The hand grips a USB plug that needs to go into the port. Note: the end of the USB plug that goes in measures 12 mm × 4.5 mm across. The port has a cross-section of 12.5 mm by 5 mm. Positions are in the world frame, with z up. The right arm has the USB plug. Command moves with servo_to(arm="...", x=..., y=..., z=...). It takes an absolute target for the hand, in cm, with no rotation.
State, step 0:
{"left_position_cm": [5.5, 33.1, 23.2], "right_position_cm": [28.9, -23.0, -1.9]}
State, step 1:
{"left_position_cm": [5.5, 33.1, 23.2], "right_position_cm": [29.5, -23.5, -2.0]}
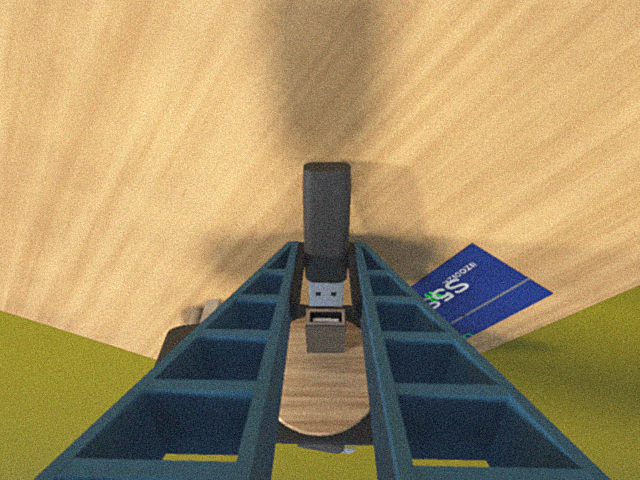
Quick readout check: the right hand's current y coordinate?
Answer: -23.5 cm

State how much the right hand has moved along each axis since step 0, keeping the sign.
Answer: [0.6, -0.5, -0.1]

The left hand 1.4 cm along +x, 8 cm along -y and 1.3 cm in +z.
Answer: servo_to(arm="left", x=6.9, y=25.1, z=24.5)
